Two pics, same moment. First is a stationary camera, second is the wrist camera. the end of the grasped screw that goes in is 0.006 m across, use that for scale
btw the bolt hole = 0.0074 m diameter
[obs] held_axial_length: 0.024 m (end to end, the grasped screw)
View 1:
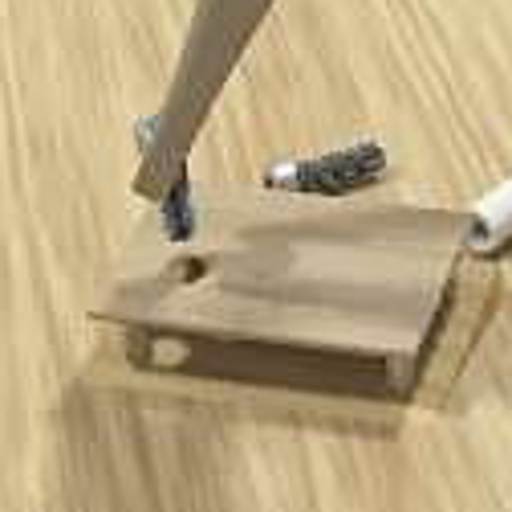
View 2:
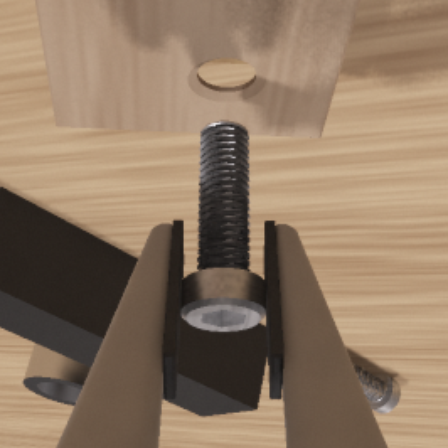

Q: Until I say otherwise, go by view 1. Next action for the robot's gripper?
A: It's lined up and straight, so guide it straight in.
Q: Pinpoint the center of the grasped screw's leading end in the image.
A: (180, 231)
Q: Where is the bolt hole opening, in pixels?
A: (187, 266)
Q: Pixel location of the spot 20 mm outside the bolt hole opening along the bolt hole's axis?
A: (171, 174)
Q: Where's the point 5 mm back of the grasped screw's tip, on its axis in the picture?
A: (176, 209)
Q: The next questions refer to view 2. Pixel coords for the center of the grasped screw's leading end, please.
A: (224, 132)
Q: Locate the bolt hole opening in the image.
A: (226, 80)
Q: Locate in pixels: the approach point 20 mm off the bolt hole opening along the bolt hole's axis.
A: (224, 227)
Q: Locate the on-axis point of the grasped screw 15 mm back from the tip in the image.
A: (223, 246)
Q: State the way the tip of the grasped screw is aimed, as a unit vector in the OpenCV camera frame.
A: [0.00, -0.87, 0.49]
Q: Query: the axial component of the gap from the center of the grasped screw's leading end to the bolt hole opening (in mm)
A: 7 mm
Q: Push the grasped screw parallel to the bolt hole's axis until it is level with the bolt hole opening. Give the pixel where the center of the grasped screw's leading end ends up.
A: (225, 81)
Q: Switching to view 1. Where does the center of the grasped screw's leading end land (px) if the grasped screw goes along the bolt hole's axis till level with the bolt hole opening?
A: (186, 265)
